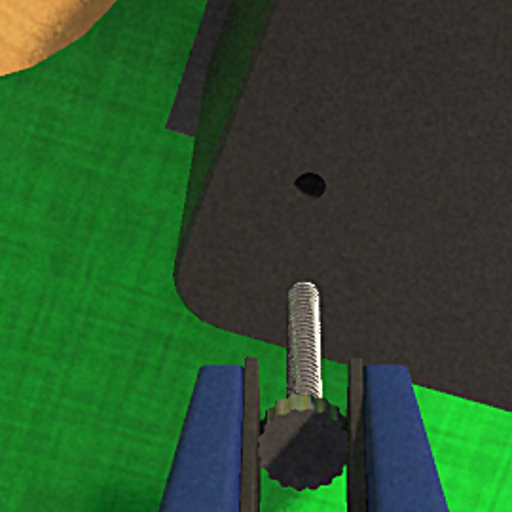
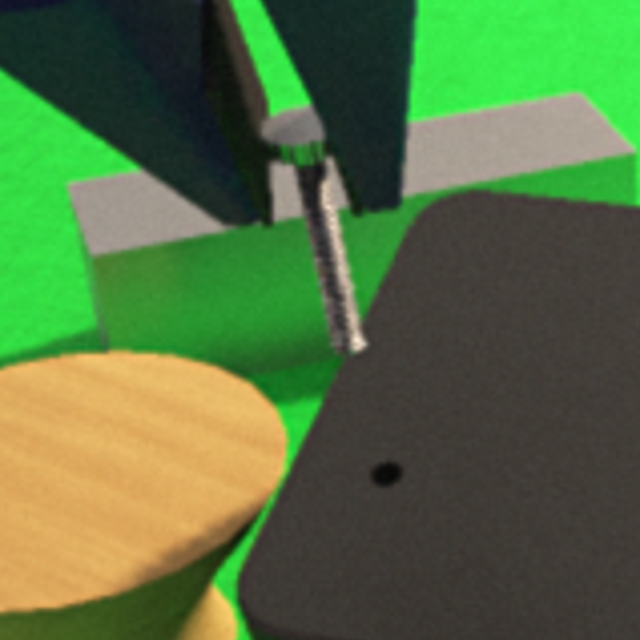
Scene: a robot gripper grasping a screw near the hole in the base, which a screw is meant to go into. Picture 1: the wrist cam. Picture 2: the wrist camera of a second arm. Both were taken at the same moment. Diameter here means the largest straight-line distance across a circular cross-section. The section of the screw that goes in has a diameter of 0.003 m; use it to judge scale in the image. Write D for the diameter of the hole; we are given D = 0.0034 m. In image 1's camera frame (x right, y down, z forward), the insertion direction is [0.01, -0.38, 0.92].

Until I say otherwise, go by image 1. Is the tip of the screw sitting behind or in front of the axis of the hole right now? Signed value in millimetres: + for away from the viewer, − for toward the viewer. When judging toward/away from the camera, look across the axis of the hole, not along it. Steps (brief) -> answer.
Image 1: tip at (303, 295), hole at (309, 186)
Image 2: tip at (348, 346), hole at (386, 474)
Let g be the gap along the axis, d the offset away from image 1's camera, and s the offset to the right in image 1
s ≈ -0.4 mm
In image 1 it looks 9.9 mm out along the axis: 0.54 g + 0.84 d = 9.9
In image 2 it looks 12.6 mm out along the axis: 0.69 g - 0.71 d - 0.14 s = 12.6
Solving: g = 18.2 mm, d = 0.1 mm
Answer: 0.1
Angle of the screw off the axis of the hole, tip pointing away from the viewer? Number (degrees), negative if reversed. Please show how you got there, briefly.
If it were straight, the screw would be seen about 37° from end-on
It's seen about 29° from end-on
Its back end leans 37 - 29 = 8° toward the viewer, so its tip points away from the viewer
Answer: 8
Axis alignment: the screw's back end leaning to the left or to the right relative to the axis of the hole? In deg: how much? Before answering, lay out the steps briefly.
Tip at (303, 295)
20 mm back along its center line: (303, 421)
If it were straight, that would be at (301, 452)
The difference has a component of 2.2 px to the right
At about 12.66 px/mm, that's 2.2 / 12.66 = 0.2 mm
Its back end leans asin(0.2 / 20) = 1° that way, so its tip points to the left
Answer: right, 1°
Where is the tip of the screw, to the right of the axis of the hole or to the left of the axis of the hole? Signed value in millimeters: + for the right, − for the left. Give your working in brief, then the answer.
Tip at (303, 295), hole at (309, 186)
Gap along the axis ≈ 18.3 mm
Pushed straight in, it lands at (305, 187)
Its miss has a component of 4.2 px to the left
Scale that way ≈ 9.46 px/mm
Offset = 4.2 / 9.46 = 0.4 mm
Answer: -0.4
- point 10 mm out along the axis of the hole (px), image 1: (309, 242)
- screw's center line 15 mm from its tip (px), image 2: (319, 210)
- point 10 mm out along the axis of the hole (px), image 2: (369, 406)
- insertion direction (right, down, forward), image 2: [0.07, 0.67, 0.74]
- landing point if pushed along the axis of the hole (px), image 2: (382, 475)
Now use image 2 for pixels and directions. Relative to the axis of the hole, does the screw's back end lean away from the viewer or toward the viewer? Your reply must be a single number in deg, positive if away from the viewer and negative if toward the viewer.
8
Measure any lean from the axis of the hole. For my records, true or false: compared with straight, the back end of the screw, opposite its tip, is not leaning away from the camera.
False
